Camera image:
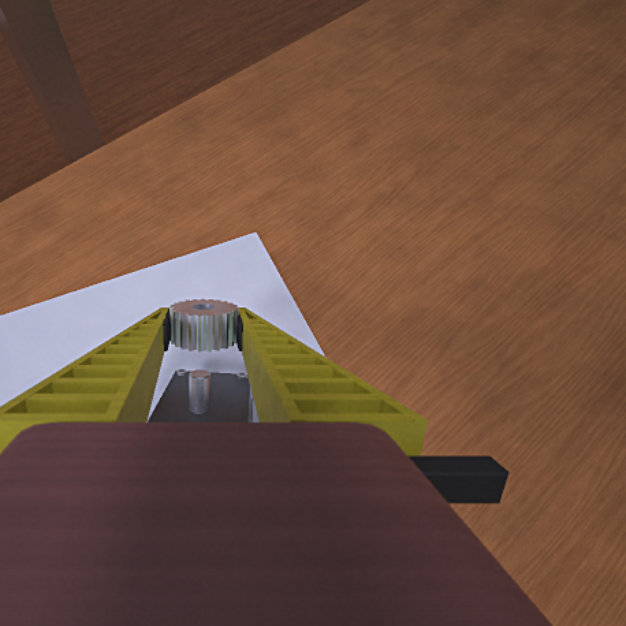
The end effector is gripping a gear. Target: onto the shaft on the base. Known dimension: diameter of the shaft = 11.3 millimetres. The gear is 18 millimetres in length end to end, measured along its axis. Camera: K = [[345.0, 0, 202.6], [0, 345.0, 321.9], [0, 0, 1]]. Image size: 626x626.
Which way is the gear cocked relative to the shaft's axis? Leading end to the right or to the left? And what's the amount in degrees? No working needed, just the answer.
0°
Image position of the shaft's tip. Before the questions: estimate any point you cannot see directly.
(199, 373)
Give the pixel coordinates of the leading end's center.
(203, 339)
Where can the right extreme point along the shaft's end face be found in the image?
(209, 373)
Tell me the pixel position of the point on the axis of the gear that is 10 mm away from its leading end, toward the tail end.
(203, 321)
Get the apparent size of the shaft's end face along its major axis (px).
19
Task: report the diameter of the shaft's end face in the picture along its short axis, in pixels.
8
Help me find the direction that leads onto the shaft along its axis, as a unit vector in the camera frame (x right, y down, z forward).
[0.00, 0.96, 0.26]
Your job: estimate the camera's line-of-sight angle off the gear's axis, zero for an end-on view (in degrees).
70
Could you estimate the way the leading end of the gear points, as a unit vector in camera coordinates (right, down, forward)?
[0.00, 0.96, 0.29]
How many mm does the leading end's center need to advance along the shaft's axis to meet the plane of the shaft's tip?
16.6 mm
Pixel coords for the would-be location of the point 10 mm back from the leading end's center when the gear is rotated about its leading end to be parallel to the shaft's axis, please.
(203, 321)
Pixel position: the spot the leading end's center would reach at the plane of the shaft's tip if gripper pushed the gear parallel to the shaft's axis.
(203, 368)
